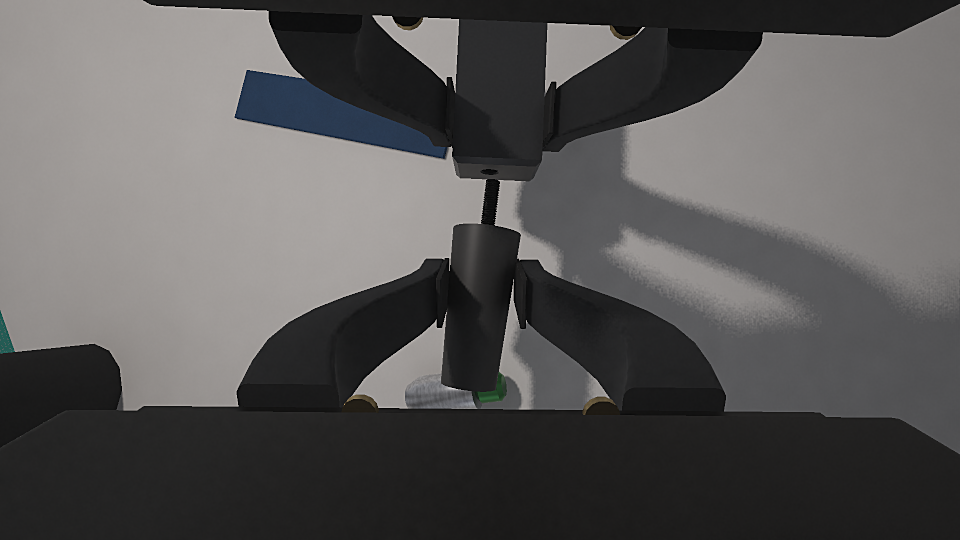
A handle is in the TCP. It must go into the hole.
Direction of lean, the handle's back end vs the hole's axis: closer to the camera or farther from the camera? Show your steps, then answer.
If it were straight, the handle would be seen about 75° from end-on
It's seen about 72° from end-on
Its back end leans 75 - 72 = 3° closer to the camera, so its tip points farther from the camera
So: closer

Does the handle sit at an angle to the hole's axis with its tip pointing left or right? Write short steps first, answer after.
Tip at [493, 181]
50 mm back along its center line: [478, 304]
If it were straight, that would be at [487, 305]
The difference has a component of 9.2 px left
At about 2.54 px/mm, that's 9.2 / 2.54 = 3.6 mm
Its back end leans asin(3.6 / 50) = 4° that way, so its tip points right
So: right

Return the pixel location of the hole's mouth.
[489, 172]

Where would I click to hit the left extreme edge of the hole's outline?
[481, 171]

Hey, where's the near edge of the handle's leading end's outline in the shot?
[493, 178]

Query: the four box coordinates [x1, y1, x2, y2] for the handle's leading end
[486, 178, 500, 183]

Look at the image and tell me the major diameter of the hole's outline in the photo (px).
16 px

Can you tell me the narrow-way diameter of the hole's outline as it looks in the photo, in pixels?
5 px

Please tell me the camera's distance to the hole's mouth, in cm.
16.8 cm

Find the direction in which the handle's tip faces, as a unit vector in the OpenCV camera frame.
[0.12, -0.99, 0.10]

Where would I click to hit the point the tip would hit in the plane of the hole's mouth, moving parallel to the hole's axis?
[493, 172]

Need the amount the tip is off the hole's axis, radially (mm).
1.7 mm

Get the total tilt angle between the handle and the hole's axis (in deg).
5°
